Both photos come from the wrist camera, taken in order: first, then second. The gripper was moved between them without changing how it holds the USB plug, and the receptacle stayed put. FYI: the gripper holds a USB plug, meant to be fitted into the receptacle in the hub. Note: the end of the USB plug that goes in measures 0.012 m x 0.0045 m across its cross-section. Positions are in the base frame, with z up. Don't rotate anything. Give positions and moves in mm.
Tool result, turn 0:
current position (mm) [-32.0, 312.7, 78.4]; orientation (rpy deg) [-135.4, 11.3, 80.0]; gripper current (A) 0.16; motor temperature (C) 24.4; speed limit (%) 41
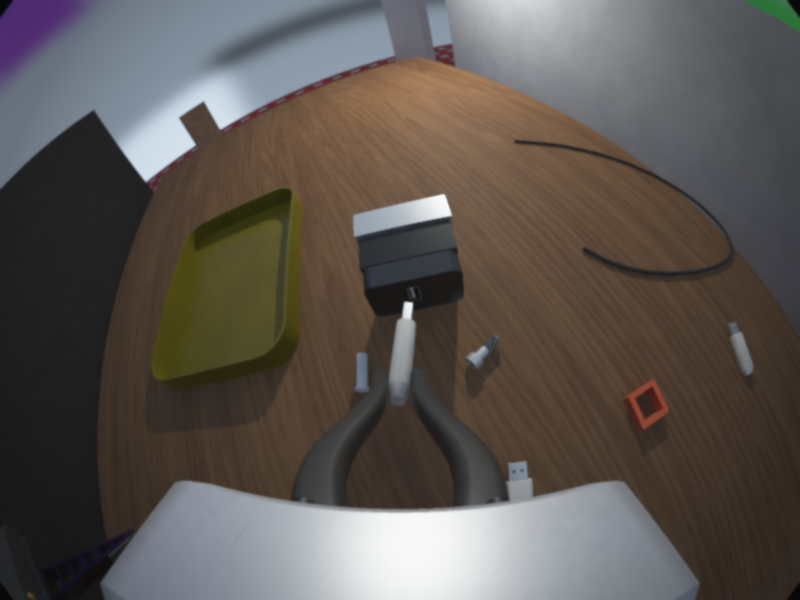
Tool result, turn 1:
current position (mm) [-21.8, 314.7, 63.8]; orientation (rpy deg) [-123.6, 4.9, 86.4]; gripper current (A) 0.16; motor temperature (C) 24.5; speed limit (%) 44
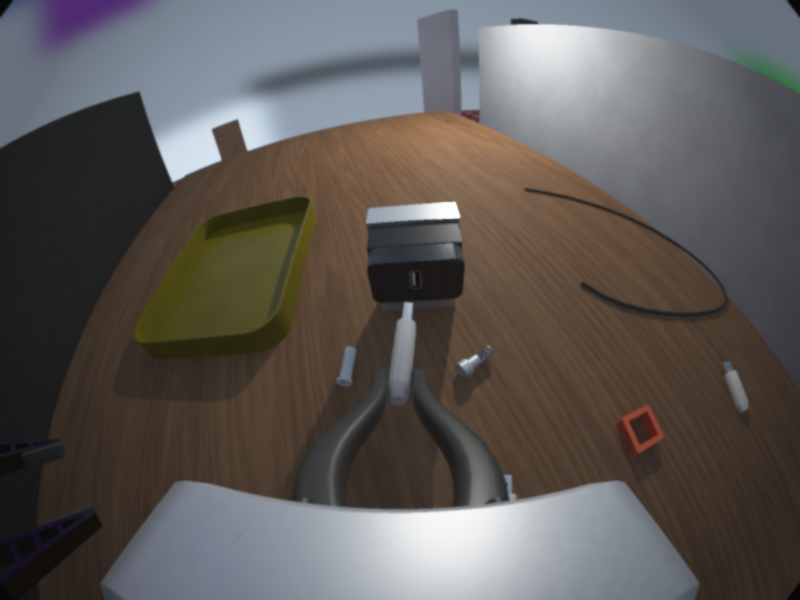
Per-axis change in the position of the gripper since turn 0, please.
[10.2, 2.0, -14.6]

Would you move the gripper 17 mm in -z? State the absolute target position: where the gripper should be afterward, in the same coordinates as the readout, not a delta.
[-21.8, 314.7, 46.8]
